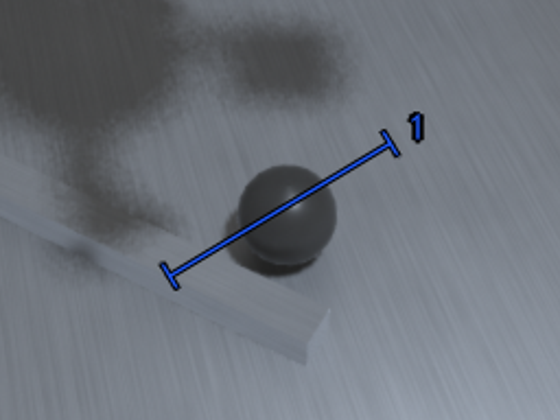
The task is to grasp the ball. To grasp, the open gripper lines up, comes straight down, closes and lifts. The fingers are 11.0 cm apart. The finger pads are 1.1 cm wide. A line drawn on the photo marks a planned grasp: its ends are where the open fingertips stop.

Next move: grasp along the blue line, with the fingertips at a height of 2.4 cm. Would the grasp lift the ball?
Yes.
